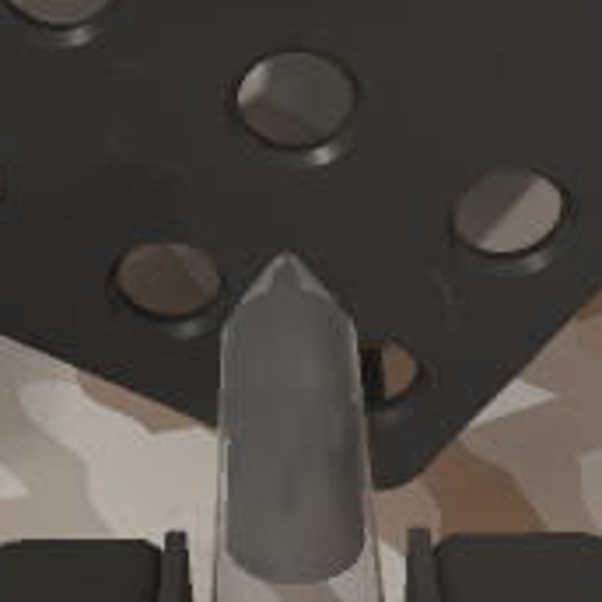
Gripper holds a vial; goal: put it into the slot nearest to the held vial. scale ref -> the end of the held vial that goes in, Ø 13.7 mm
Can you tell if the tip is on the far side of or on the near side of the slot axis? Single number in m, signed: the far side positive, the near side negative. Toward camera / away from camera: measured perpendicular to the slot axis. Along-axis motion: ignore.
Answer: -0.0002
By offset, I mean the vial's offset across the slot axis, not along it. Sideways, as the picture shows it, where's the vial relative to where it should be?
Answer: Too far left
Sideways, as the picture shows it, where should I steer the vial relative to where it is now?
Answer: Further right
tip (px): (286, 266)
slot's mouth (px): (295, 110)
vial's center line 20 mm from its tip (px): (290, 394)
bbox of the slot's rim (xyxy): [238, 58, 354, 159]
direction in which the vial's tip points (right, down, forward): [0.01, -0.54, 0.84]
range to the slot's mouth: 15.4 cm
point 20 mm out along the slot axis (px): (299, 190)
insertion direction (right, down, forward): [0.02, -0.53, 0.85]
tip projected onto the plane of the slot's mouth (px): (282, 109)
